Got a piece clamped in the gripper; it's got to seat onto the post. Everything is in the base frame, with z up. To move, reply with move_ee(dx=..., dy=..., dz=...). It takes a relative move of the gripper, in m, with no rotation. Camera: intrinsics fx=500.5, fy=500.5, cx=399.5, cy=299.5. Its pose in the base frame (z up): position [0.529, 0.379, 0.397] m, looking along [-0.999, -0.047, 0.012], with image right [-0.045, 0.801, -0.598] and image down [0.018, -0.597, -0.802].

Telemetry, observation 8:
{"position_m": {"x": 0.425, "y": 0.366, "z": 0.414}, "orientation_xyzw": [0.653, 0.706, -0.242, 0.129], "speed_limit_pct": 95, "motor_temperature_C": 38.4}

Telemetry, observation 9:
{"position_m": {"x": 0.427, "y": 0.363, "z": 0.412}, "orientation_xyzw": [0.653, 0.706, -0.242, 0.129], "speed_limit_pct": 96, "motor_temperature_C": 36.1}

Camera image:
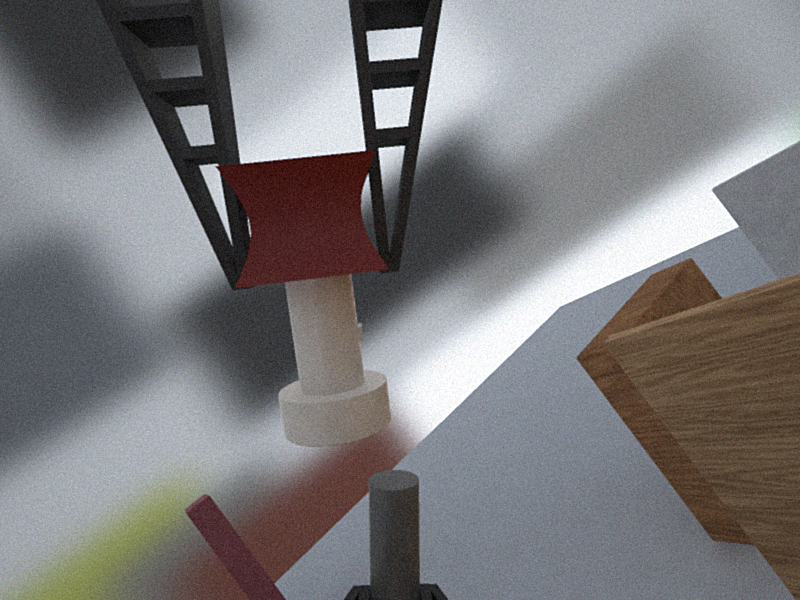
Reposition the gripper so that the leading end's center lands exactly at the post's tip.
move_ee(dx=-0.002, dy=0.002, dz=-0.017)

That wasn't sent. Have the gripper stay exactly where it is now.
move_ee(dx=0.000, dy=0.000, dz=0.000)

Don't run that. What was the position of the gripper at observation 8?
{"x": 0.425, "y": 0.366, "z": 0.414}
